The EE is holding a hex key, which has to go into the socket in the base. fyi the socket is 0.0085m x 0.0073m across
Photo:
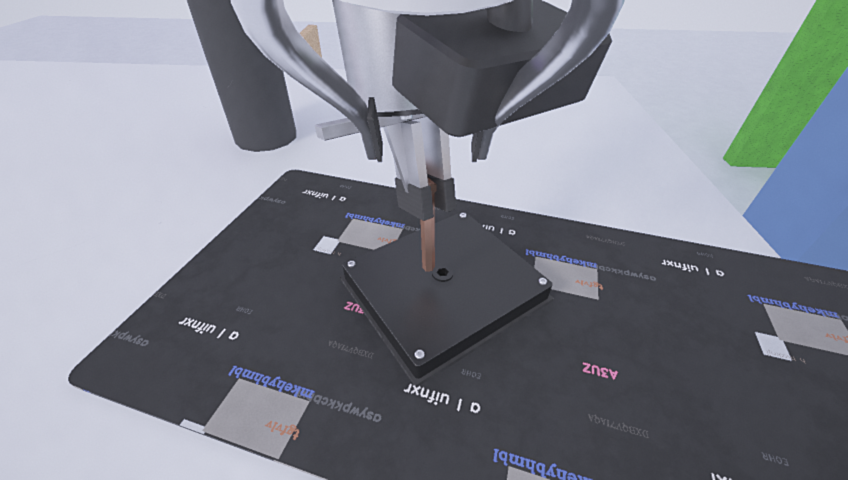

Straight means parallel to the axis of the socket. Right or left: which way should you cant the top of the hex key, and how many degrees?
Right, 2 degrees
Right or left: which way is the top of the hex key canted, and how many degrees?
Left, 2 degrees
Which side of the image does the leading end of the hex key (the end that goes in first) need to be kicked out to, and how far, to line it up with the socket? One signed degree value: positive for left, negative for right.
2°
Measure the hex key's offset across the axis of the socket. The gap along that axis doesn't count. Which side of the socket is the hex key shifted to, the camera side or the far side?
The camera side, 7.6 mm.
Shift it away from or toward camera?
Away
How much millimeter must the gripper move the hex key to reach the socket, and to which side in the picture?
9.3 mm to the right
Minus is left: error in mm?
-9.3 mm
